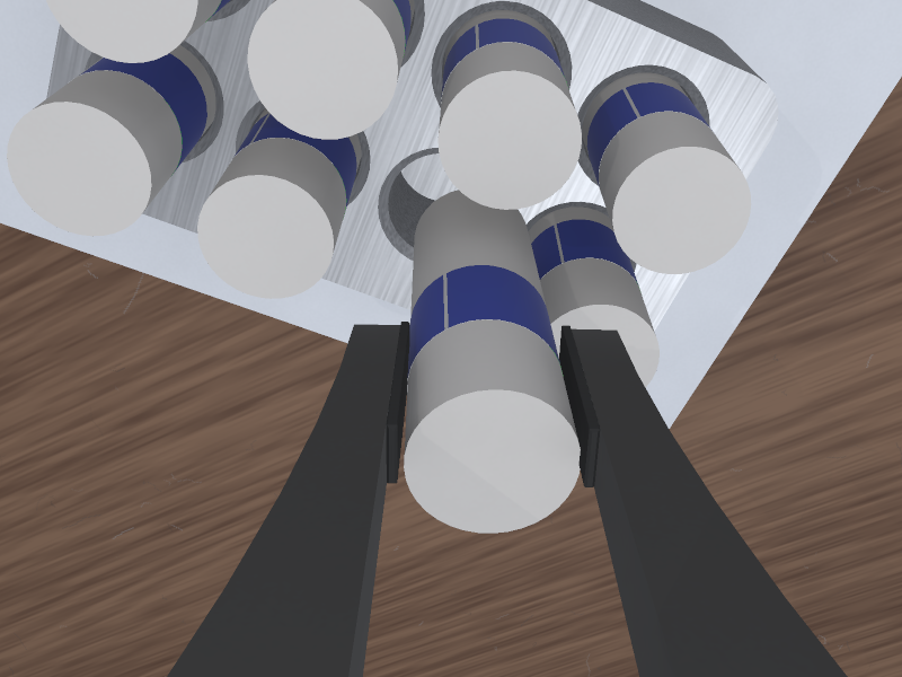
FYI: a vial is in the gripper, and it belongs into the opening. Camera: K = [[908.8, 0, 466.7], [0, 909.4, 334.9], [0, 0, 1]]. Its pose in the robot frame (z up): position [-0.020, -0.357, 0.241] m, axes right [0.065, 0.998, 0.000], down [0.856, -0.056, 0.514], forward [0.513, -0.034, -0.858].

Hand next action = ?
Swing the vial's rear end 2° farther from the camera, pivoting on its tip. Shift the vial 6.0 mm left. Then slide it straight in.
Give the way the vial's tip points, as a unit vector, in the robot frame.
[0.03, -0.04, -1.00]
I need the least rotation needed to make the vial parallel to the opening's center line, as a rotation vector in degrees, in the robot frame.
[2, 2, 0]
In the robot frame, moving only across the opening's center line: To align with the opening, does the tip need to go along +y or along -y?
-y
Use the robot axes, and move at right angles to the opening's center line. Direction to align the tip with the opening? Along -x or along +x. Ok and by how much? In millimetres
-x, 0.7 mm
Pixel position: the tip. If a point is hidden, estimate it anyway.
[471, 241]
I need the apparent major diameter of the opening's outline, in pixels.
111 px
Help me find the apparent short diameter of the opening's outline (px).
102 px
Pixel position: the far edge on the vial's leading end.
[469, 287]
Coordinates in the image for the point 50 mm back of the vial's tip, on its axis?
[483, 372]
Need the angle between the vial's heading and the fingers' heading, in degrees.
5°
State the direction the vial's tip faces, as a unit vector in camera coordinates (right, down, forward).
[-0.03, -0.48, 0.88]
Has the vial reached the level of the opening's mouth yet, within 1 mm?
no
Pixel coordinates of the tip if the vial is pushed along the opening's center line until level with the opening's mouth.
[471, 211]
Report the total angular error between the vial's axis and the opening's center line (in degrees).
3°
